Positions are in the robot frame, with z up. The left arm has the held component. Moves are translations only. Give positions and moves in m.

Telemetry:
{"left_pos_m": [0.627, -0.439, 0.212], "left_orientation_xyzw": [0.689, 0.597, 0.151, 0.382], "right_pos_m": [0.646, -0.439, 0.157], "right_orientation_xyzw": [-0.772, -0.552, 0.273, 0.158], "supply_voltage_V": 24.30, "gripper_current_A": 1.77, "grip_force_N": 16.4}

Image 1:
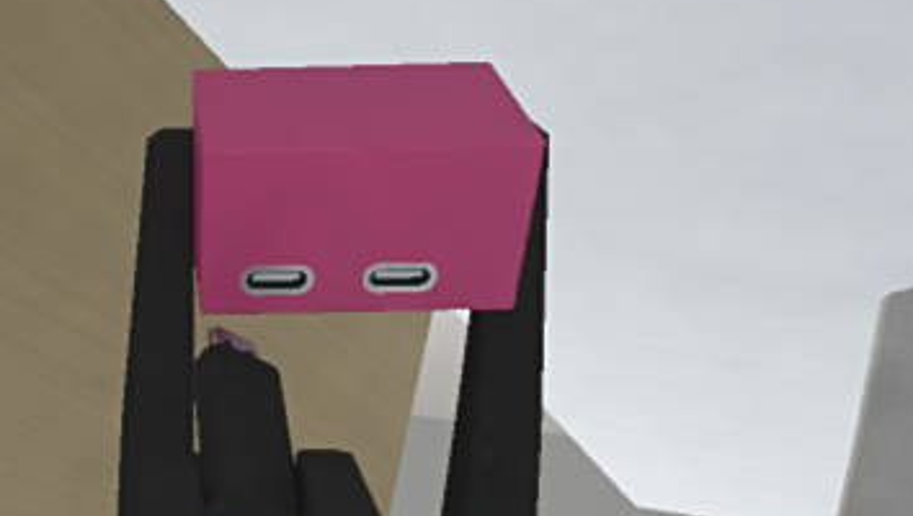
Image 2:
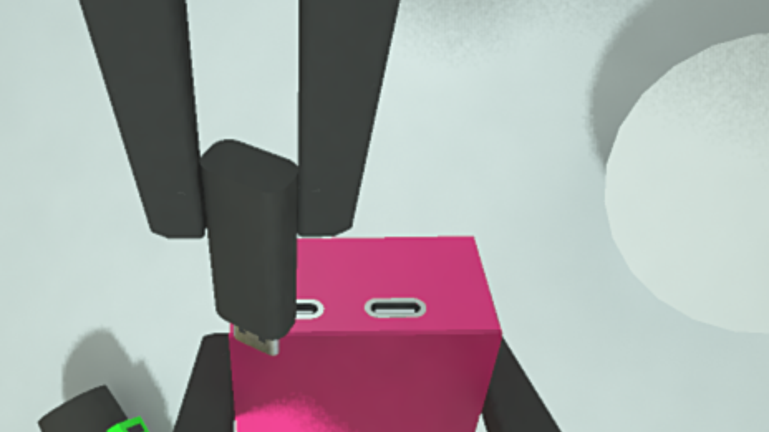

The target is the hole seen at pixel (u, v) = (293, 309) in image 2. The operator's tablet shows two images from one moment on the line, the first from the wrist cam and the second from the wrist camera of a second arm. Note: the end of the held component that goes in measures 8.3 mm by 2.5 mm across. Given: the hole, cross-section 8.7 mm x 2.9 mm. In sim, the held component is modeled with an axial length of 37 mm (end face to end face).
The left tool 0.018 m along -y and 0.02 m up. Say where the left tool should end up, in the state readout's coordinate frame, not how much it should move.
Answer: [0.627, -0.457, 0.232]
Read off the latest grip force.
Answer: 16.4 N
